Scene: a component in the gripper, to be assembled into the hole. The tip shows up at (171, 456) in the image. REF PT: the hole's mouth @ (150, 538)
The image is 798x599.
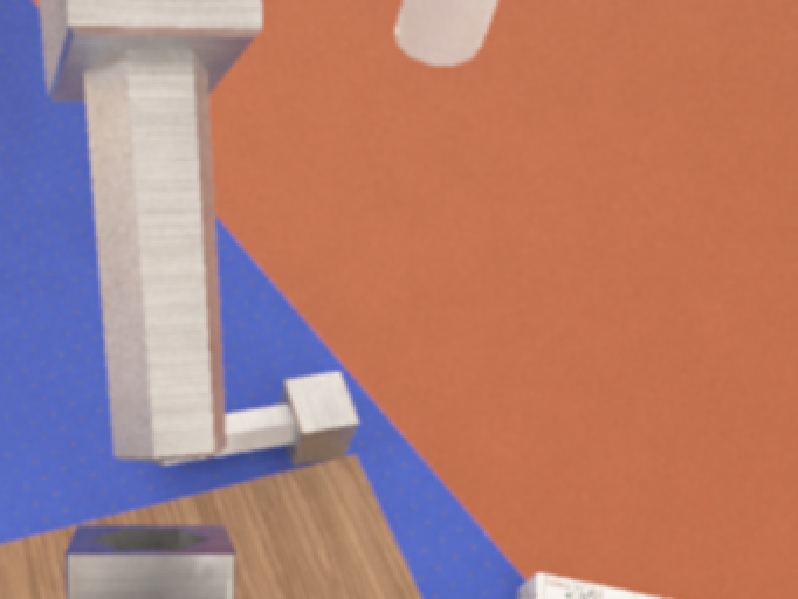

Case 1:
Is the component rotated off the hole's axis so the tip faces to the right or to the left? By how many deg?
4.1° right
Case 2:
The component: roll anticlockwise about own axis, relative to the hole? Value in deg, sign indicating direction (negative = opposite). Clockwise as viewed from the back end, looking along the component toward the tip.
13.0
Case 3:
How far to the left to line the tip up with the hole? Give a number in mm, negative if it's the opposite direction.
4.6
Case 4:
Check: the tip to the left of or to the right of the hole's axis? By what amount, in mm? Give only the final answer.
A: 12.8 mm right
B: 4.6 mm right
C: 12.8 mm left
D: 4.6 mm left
B
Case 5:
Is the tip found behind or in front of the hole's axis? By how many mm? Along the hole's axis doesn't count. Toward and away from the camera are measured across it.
Hard to tell from this view: somewhere between 6.0 mm in front and 5.0 mm behind. A closer look or another angle would help.
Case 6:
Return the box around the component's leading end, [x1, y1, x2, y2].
[122, 451, 220, 461]
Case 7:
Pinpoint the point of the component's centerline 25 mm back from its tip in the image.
(164, 338)
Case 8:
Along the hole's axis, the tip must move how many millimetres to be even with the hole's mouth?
18.4 mm
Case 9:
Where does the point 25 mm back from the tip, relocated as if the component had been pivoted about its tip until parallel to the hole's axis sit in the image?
(172, 337)
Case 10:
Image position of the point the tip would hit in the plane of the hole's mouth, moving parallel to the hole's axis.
(171, 538)
